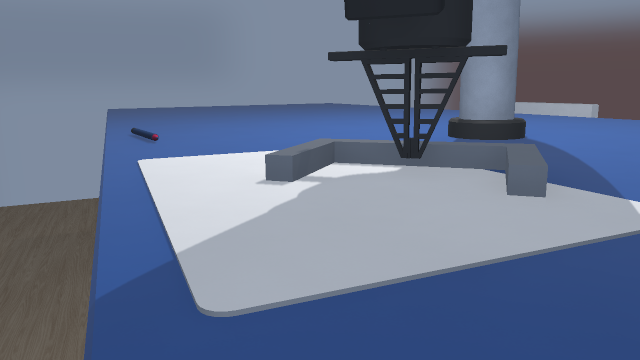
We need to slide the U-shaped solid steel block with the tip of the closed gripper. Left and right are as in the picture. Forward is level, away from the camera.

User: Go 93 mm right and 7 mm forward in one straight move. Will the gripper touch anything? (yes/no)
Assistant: yes
